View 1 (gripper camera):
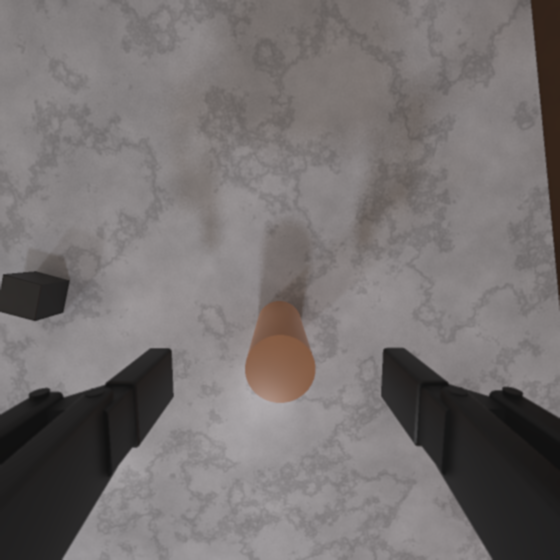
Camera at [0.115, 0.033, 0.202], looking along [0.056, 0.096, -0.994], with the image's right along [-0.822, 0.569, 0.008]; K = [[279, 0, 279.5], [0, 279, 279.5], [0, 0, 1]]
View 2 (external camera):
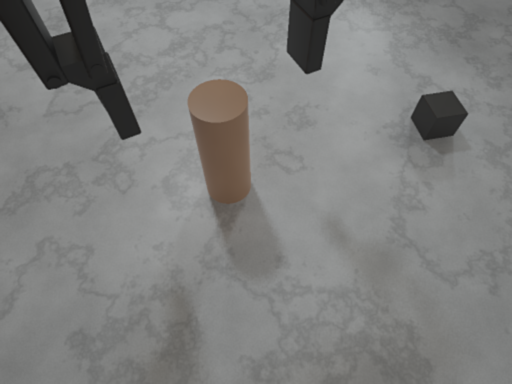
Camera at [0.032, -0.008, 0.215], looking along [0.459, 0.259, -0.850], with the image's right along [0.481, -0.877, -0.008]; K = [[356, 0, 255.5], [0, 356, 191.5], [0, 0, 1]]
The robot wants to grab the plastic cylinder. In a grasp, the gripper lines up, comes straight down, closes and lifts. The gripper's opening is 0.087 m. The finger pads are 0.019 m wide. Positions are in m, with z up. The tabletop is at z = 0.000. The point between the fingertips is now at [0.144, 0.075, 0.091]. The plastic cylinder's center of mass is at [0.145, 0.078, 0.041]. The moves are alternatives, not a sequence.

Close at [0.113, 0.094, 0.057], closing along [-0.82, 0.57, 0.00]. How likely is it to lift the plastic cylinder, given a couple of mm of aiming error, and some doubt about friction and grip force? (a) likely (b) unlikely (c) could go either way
b

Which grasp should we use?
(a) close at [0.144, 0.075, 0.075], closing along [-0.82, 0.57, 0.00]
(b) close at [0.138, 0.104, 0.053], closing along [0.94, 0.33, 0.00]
(a)

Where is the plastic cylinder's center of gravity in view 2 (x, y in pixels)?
[224, 148]
